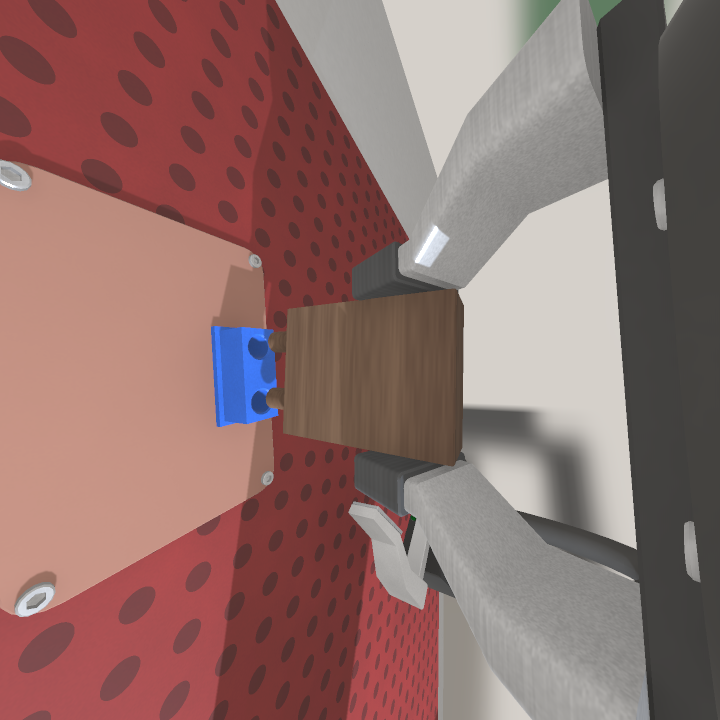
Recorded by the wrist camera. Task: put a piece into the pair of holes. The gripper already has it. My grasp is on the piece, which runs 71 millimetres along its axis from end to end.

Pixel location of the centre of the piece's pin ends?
(274, 369)
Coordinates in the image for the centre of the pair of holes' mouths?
(260, 374)
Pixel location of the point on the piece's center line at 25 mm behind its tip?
(323, 371)
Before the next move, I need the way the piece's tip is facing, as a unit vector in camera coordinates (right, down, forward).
[-0.88, -0.01, 0.48]
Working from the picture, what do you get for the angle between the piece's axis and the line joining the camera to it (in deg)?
43
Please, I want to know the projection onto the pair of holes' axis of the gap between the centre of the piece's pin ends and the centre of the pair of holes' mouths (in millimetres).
6.2
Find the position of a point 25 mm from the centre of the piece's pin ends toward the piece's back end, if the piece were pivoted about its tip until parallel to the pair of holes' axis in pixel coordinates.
(321, 367)
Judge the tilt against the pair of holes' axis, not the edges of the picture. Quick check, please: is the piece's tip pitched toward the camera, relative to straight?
Yes
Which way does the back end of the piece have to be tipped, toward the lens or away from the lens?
Toward the lens
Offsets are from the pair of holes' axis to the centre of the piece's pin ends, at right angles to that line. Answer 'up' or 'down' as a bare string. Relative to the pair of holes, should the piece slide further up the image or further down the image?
down
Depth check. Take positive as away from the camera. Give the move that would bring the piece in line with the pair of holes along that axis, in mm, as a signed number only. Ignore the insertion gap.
-1.7
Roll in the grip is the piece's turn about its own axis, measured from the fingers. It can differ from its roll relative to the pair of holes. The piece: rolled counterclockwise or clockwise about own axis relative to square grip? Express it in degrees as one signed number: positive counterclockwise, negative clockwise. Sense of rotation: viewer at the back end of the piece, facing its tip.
0
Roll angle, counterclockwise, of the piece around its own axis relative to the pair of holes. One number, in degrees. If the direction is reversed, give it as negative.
-4
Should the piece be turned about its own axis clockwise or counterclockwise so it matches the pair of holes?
counterclockwise
